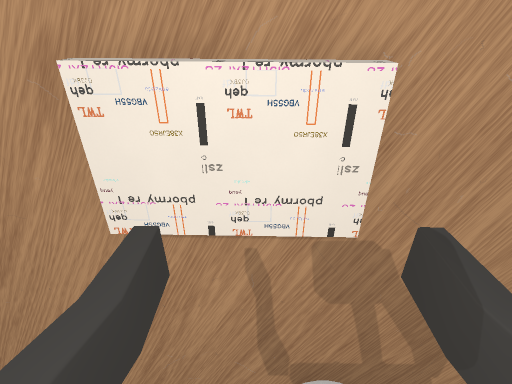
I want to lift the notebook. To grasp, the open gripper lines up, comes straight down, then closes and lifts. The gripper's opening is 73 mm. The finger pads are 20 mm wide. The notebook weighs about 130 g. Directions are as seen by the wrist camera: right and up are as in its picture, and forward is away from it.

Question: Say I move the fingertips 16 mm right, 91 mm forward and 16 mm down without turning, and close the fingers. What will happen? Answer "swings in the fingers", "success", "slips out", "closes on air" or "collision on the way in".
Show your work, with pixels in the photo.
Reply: Open fingertips: (237, 247) and (356, 247)
Their height above the table: 7 mm
Way in: clear.
Between the pads: nothing. They close 3 mm to the side of it.
Answer: closes on air

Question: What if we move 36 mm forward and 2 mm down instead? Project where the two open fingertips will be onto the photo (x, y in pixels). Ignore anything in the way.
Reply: (191, 239) and (363, 240)
